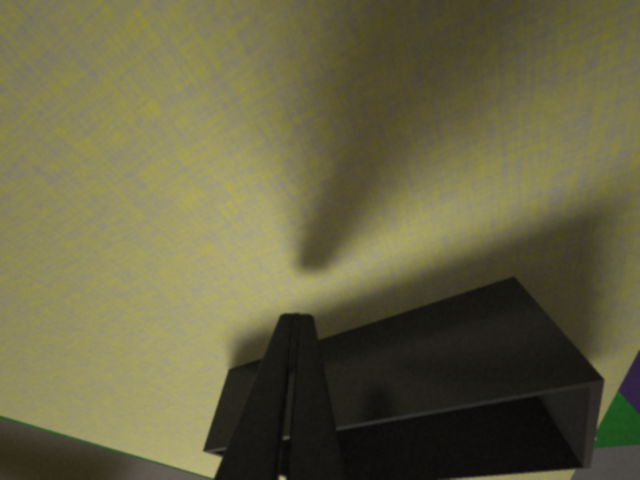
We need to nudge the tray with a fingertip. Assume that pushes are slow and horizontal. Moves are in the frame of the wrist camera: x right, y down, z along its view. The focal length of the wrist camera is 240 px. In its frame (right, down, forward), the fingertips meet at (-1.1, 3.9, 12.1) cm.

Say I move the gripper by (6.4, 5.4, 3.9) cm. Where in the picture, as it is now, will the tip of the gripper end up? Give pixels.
(398, 379)

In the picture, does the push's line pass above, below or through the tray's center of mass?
Above it

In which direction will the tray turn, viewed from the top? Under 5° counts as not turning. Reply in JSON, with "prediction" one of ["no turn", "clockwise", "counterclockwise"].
{"prediction": "clockwise"}
